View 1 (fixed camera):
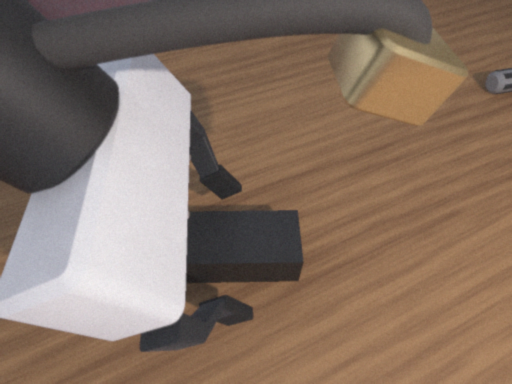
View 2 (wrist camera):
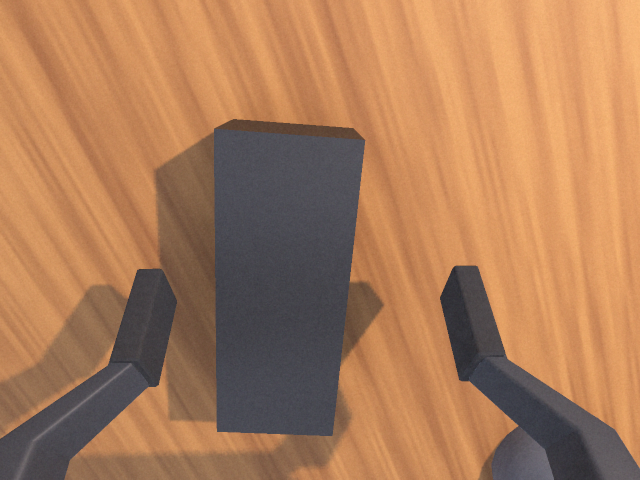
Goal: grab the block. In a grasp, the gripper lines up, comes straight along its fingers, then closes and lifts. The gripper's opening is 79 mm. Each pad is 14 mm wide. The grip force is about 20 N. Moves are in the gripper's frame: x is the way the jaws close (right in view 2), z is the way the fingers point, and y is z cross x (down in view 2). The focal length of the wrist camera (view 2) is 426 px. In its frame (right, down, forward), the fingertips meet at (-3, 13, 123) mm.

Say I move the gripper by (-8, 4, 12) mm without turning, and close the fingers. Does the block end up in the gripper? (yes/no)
yes

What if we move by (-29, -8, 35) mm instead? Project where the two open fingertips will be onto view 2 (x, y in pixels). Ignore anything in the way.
(94, 181) and (340, 180)

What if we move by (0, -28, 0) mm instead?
(141, 220) and (473, 218)

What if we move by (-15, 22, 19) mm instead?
(154, 275) and (377, 273)
